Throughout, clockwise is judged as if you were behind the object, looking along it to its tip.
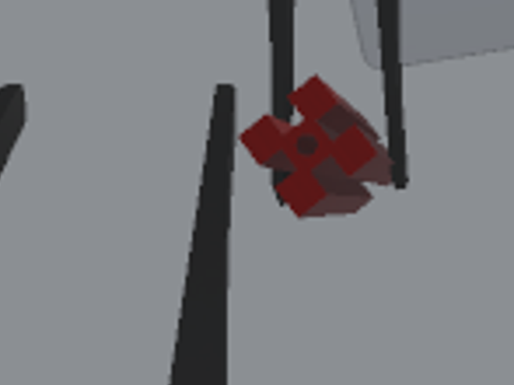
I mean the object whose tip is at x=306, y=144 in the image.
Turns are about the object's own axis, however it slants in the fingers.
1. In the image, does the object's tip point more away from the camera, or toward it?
Toward
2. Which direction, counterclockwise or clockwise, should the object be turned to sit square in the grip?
Counterclockwise
